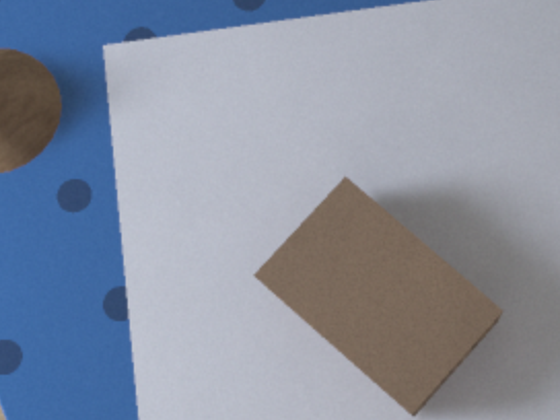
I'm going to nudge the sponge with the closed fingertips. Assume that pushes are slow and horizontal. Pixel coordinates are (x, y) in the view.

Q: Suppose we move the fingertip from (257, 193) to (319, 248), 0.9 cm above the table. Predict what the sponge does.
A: It slides along with almost no turn.
